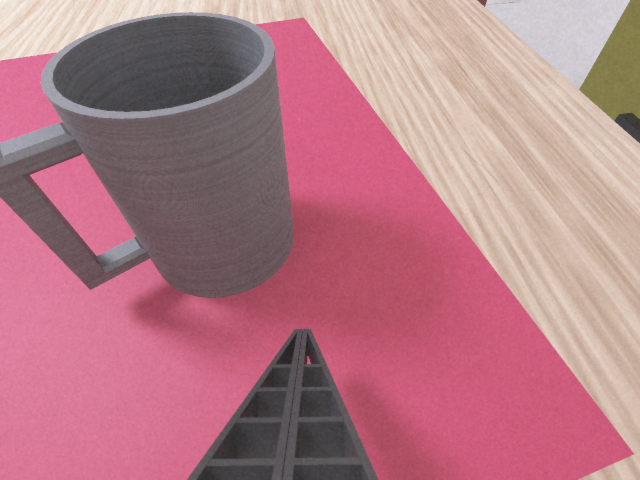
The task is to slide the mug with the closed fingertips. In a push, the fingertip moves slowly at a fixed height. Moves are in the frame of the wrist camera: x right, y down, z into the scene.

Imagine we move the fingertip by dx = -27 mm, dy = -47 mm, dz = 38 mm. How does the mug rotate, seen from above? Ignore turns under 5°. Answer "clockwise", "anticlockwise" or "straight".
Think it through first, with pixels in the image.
The push goes from (302, 340) to (252, 223).
In the image, it goes mostly up.
The center of mass is at (193, 184). Projected to the push's height, it's at (204, 213).
The push's line passes right of the center of mass.
Pushing up, right of the center of mass, turns it counterclockwise.
Answer: anticlockwise
